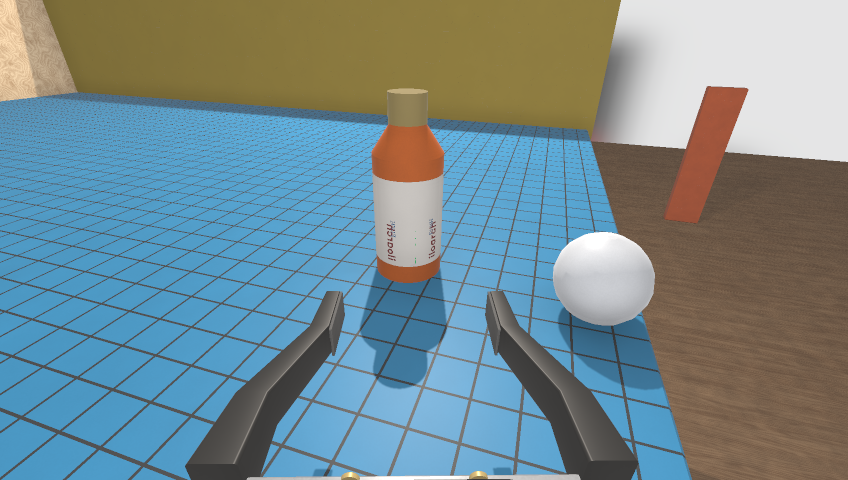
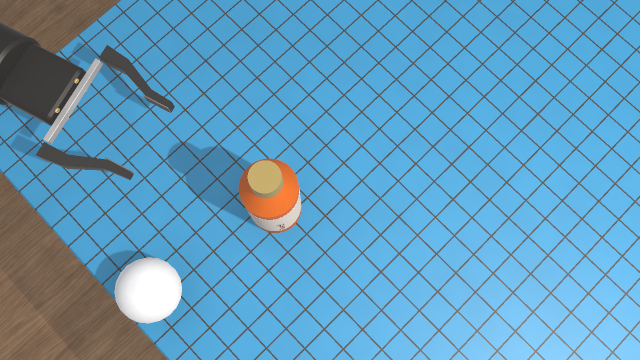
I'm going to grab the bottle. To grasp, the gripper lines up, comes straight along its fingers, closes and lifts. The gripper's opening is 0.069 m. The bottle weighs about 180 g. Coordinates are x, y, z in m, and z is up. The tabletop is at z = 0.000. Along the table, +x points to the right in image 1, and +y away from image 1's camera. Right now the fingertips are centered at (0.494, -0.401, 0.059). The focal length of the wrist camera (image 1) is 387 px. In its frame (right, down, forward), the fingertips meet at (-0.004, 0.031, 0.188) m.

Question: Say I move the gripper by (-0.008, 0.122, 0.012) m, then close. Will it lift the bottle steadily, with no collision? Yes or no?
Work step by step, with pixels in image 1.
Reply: Open fingertips: (362, 190) and (454, 190)
Their height above the table: 0.070 m
Way in: clear.
The fingers overlap it by 0.019 m from their tips.
Width at the pads: 0.050 m
Once gripped, the pads press on it about 20° from head-on.
Weight: about 180 g
Center of mass: (408, 201)
The pads can hold that.
Answer: Yes

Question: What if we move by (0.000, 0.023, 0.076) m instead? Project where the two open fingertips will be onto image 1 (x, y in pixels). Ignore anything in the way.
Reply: (339, 134) and (494, 135)

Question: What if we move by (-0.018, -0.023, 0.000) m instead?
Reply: (292, 336) and (453, 336)

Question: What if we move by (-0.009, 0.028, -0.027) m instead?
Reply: (341, 311) and (459, 311)

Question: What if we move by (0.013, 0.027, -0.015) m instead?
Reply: (377, 294) and (499, 294)

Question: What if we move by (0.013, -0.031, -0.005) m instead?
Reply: (361, 359) and (525, 358)
